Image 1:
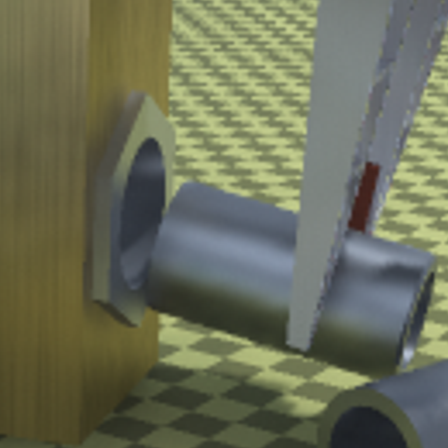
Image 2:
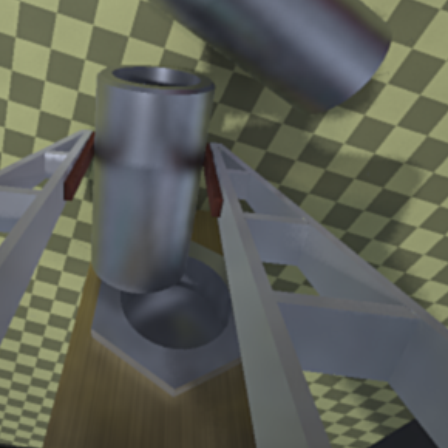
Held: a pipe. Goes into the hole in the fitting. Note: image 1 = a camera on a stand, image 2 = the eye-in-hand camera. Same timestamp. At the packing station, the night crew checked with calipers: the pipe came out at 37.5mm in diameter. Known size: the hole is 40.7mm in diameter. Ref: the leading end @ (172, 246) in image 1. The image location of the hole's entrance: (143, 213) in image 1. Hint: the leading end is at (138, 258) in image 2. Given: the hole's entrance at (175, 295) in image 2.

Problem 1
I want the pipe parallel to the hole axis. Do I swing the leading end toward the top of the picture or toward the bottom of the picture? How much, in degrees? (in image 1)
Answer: Down, 9°
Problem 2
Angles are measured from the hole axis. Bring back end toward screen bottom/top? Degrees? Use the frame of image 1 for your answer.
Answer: Toward screen top, 9°
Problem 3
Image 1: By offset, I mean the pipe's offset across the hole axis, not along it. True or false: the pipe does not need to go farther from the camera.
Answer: True
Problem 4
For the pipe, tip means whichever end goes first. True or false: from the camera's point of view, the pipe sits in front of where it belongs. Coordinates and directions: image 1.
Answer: False
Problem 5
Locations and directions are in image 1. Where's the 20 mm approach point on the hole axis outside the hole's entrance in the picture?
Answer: (215, 222)
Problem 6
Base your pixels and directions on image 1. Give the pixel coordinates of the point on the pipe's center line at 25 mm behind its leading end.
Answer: (256, 271)
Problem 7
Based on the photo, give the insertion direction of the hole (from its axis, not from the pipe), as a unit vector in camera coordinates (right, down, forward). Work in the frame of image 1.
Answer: [-0.97, -0.15, 0.17]
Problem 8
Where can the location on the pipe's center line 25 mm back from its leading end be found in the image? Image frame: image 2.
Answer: (144, 203)
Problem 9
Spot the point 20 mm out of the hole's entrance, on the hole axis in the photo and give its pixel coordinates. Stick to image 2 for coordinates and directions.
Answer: (180, 257)
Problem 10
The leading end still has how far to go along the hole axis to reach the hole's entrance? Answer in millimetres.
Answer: 4.1 mm
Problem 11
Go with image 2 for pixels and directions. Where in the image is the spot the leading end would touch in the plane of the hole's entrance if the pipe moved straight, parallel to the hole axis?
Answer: (138, 265)
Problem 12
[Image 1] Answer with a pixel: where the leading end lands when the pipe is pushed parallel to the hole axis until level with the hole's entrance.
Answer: (157, 244)
